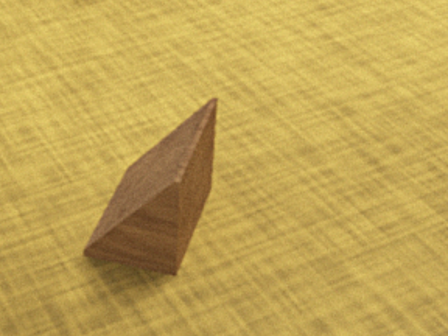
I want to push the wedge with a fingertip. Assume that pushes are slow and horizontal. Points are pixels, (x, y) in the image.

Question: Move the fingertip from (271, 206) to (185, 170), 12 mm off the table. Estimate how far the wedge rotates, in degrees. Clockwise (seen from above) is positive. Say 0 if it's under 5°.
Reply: -31
